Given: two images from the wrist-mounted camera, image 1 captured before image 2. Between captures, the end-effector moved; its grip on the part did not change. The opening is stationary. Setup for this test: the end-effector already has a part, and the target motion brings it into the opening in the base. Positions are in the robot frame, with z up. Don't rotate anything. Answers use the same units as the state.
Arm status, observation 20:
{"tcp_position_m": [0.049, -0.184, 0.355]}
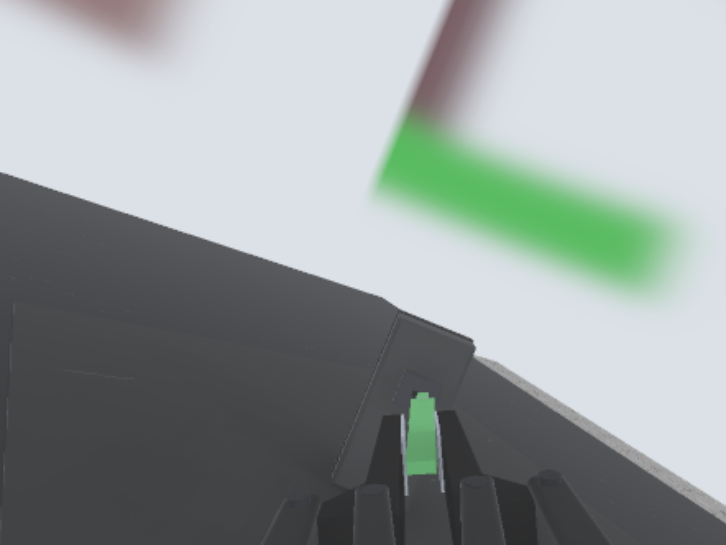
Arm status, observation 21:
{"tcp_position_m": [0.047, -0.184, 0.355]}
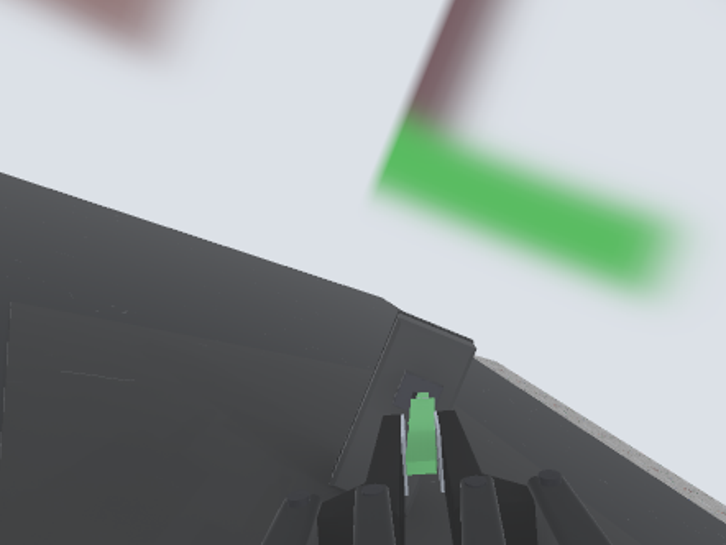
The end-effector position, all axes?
[0.047, -0.184, 0.355]
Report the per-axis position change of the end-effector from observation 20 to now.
[-0.002, 0.000, 0.000]
